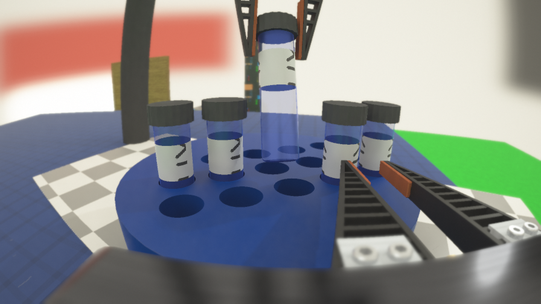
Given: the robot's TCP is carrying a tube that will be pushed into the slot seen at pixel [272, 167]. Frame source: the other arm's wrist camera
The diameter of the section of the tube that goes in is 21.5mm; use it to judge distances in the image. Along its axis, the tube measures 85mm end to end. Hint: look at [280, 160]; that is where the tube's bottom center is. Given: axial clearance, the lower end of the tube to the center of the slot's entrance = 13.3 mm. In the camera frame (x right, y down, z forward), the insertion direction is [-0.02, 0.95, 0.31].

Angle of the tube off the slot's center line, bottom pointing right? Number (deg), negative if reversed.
4

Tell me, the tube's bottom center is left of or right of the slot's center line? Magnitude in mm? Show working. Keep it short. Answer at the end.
Bottom at [280, 160], slot at [272, 167]
Gap along the axis ≈ 13.3 mm
Pushed straight in, it lands at [279, 181]
Its miss has a component of 8.3 px right
Scale that way ≈ 1.57 px/mm
Offset = 8.3 / 1.57 = 5.3 mm
=> Right, 5.3 mm

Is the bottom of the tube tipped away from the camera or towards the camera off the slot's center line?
Towards

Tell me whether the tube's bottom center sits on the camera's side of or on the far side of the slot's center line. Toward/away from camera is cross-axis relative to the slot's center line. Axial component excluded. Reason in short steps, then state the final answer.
Bottom at [280, 160], slot at [272, 167]
Gap along the axis ≈ 13.3 mm
Pushed straight in, it lands at [279, 181]
Its miss has a component of 13.4 px towards the camera
Scale that way ≈ 0.62 px/mm
Offset = 13.4 / 0.62 = 21.6 mm
=> Camera's side

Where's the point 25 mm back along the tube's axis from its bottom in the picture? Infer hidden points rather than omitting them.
[279, 117]

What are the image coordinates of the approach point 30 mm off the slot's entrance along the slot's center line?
[272, 124]

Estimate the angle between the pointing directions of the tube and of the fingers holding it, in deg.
14 deg

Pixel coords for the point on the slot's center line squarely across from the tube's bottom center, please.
[272, 148]

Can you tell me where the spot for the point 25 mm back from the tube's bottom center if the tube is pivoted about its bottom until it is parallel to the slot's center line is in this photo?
[282, 117]
